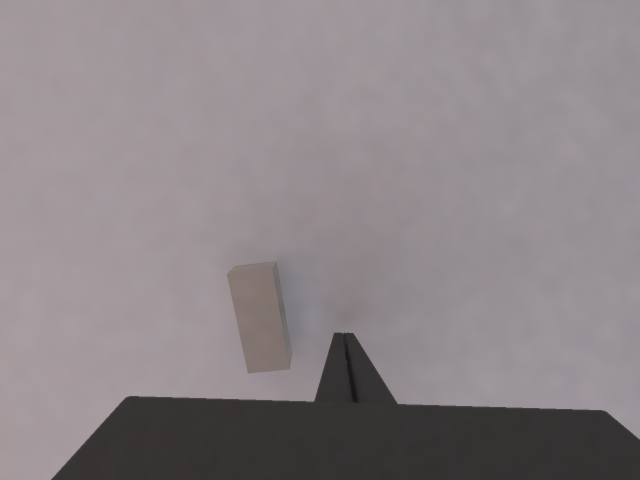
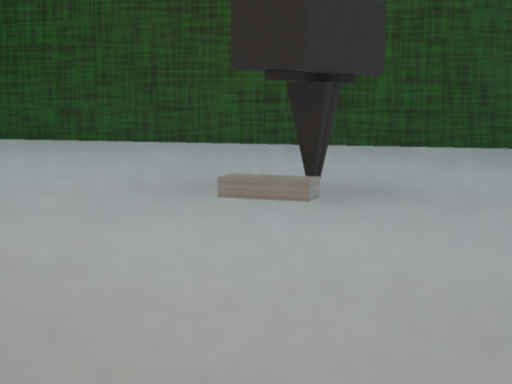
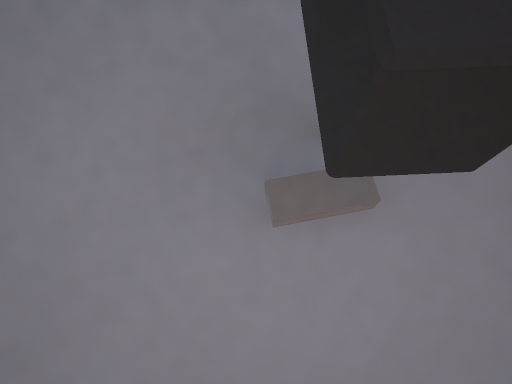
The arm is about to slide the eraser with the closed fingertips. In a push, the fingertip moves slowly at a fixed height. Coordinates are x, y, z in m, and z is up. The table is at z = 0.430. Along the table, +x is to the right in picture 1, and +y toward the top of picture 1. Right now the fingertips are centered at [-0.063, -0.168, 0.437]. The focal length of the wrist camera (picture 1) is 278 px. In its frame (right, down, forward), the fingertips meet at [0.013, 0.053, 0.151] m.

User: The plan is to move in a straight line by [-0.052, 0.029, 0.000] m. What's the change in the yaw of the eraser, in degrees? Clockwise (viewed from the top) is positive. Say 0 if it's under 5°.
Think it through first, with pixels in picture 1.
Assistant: The push goes from [343, 336] to [245, 285].
In picture 1, it goes mostly left.
The center of mass is at [262, 317].
The push's line passes above the center of mass.
Pushing left, above the center of mass, turns it counterclockwise.
Answer: -34

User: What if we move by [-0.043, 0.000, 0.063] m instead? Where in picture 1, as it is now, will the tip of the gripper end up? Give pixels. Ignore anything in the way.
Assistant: [223, 444]

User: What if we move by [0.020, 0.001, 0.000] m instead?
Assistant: [380, 335]
